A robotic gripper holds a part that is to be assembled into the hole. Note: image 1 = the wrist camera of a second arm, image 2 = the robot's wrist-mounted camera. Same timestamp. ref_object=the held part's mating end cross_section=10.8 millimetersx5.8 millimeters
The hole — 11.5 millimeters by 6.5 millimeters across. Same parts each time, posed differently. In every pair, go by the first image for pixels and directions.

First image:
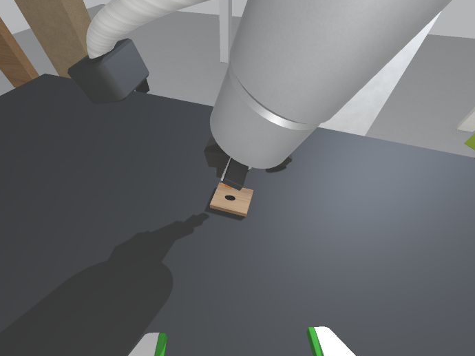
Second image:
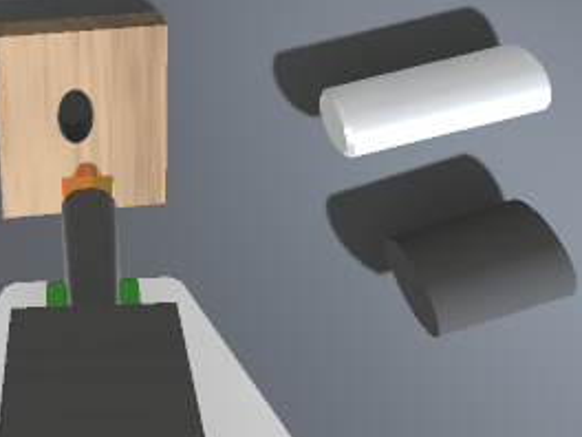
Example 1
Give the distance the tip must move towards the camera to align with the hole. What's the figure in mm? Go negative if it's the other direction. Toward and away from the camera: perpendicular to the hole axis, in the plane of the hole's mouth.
0
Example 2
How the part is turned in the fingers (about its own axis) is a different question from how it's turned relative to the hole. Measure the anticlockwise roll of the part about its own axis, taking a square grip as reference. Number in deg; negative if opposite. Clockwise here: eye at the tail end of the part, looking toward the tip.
0
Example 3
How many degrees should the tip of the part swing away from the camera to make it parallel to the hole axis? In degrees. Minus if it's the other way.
-3
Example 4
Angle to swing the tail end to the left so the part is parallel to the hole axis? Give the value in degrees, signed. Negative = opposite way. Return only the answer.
-8

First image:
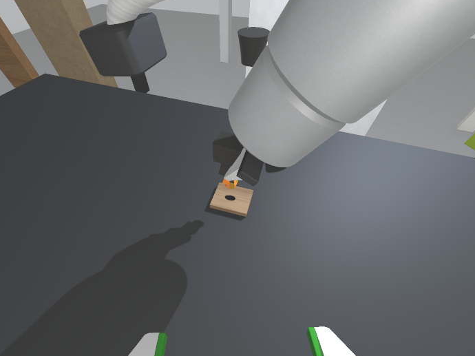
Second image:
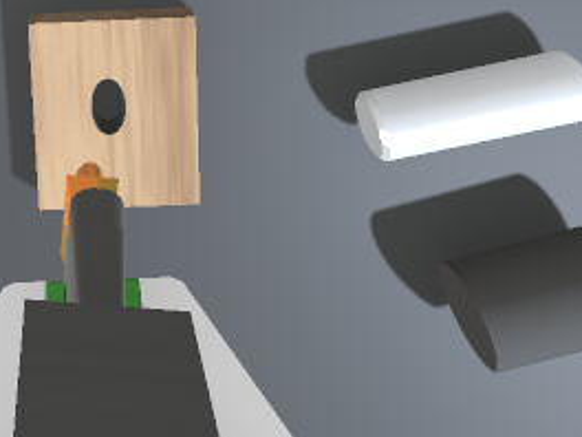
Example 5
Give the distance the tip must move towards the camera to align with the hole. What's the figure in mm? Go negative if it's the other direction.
-5
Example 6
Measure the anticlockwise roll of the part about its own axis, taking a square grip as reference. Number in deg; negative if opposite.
-7
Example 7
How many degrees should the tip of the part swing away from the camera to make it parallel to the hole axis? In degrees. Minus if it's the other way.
0
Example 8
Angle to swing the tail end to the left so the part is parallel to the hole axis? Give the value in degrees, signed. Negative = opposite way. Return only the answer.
0

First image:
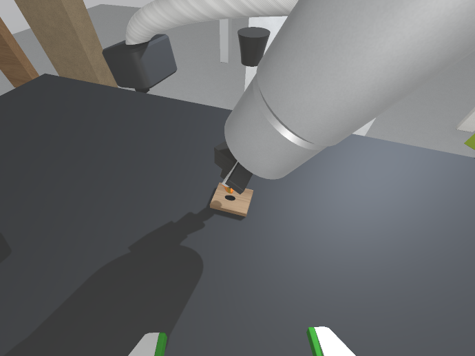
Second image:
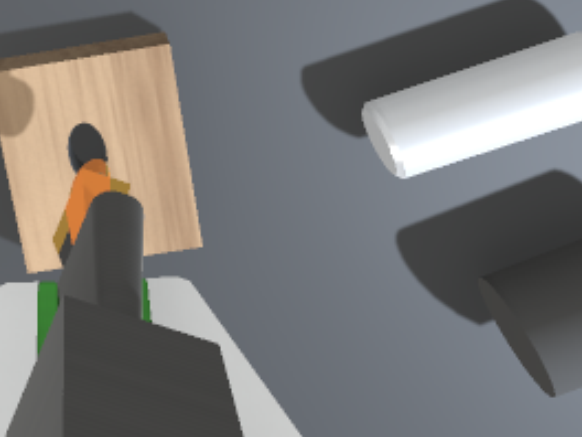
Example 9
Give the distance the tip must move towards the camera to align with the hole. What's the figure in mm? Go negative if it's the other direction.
1
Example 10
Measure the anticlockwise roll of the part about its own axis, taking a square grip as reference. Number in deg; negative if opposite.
-23
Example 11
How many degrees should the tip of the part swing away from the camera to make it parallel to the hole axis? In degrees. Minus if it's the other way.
-1
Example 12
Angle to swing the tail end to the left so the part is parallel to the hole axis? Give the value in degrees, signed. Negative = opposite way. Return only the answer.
2

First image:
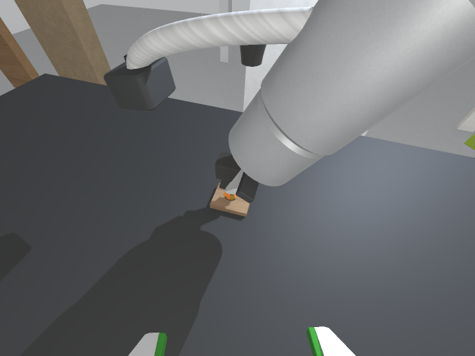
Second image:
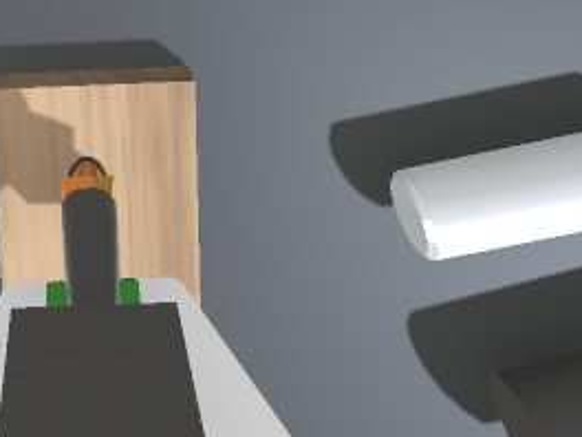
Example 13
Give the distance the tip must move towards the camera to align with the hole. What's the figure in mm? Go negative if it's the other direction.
0
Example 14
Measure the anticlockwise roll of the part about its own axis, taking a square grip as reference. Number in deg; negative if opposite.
0
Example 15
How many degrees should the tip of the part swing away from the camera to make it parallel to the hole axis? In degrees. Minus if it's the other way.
0
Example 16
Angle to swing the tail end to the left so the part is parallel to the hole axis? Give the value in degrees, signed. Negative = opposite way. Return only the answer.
0

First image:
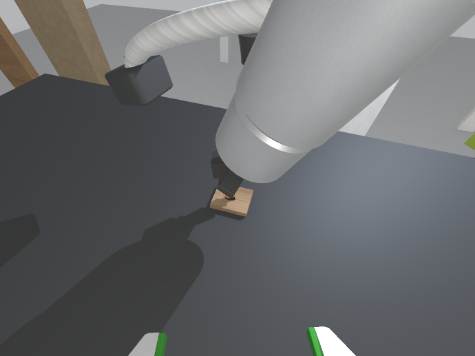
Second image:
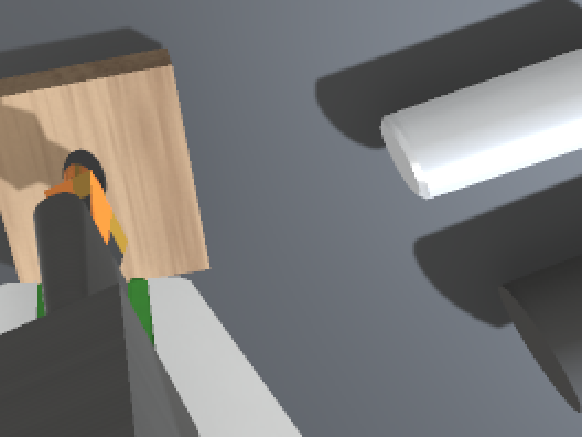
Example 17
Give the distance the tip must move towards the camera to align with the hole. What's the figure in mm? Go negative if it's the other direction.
0
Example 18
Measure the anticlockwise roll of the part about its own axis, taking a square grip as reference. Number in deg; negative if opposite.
24
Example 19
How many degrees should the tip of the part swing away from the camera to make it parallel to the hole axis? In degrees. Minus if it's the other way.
2
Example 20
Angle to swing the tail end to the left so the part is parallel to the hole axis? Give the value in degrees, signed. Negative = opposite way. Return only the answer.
-5
